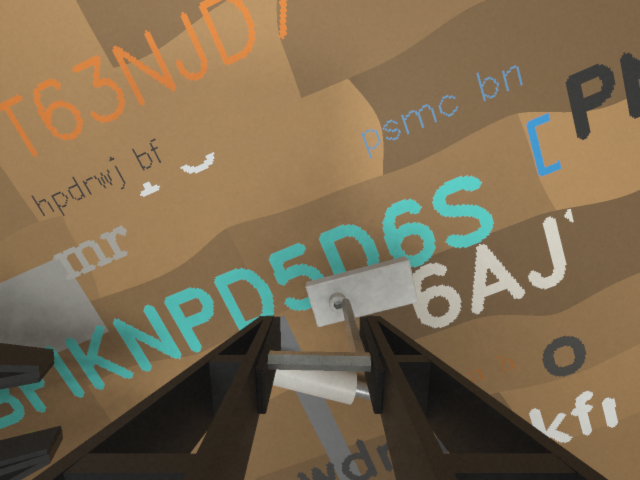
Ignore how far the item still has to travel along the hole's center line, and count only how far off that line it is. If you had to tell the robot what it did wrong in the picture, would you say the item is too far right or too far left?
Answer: I'd say it's too far right.
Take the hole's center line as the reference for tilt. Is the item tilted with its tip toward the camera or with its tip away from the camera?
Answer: It's tilted 12° with its tip away from the camera.
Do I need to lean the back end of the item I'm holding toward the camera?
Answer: No.
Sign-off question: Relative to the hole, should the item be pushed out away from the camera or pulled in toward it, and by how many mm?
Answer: Out away from the camera, 0.8 mm
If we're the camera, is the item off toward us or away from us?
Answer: toward us
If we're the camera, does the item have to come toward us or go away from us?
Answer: away from us
